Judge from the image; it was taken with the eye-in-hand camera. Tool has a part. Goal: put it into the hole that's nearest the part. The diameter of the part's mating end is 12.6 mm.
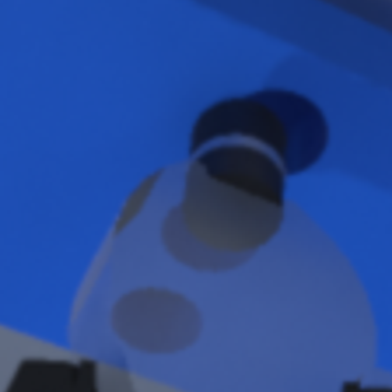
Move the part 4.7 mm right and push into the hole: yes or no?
Yes. It's already straight, so go ahead.
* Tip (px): (239, 136)
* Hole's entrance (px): (274, 134)
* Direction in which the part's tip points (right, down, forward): [0.07, -0.74, 0.67]
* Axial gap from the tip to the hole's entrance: 1.0 mm
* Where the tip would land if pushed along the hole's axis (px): (239, 131)
